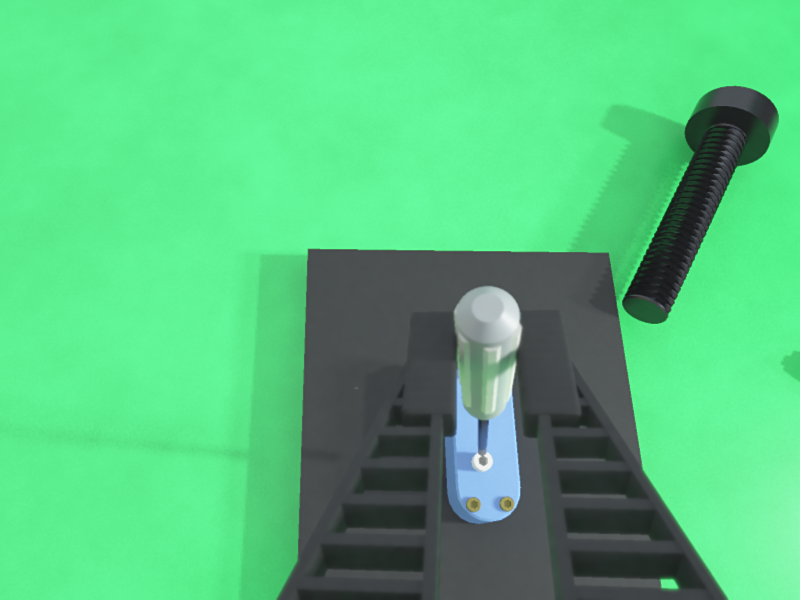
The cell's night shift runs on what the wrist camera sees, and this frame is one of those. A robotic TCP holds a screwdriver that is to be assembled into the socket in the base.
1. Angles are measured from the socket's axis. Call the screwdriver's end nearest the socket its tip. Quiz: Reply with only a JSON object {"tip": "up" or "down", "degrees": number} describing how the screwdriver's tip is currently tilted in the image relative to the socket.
{"tip": "down", "degrees": 5}
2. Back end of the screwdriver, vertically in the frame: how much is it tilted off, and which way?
5°, up
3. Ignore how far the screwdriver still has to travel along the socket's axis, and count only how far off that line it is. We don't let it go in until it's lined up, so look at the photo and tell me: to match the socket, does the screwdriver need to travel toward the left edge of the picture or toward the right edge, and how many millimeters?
Toward the right edge, 1.6 mm
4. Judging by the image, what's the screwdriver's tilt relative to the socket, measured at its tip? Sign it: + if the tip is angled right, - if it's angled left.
11°
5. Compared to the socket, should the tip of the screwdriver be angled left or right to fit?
Left.
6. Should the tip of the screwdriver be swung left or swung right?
It should be swung left.
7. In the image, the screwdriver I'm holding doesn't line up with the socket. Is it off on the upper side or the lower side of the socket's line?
upper
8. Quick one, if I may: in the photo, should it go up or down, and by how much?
Down, 2.1 mm
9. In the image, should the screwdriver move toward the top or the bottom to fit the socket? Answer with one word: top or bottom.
bottom
